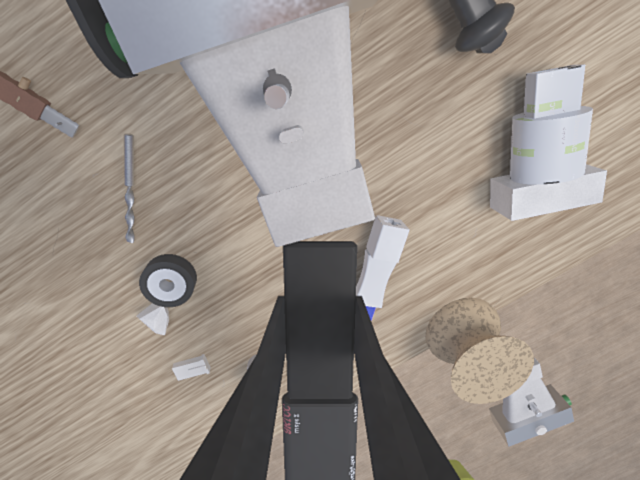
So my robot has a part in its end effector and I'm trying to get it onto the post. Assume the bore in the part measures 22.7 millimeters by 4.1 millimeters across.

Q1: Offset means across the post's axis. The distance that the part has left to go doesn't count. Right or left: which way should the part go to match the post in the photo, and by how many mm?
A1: Left, 1.2 mm
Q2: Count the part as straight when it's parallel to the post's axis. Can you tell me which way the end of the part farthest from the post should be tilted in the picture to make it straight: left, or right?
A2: Right
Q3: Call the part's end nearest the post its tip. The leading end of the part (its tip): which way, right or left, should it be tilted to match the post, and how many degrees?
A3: Left, 16°
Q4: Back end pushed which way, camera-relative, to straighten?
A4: Away from the camera.
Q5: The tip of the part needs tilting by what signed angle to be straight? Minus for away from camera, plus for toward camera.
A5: +6°
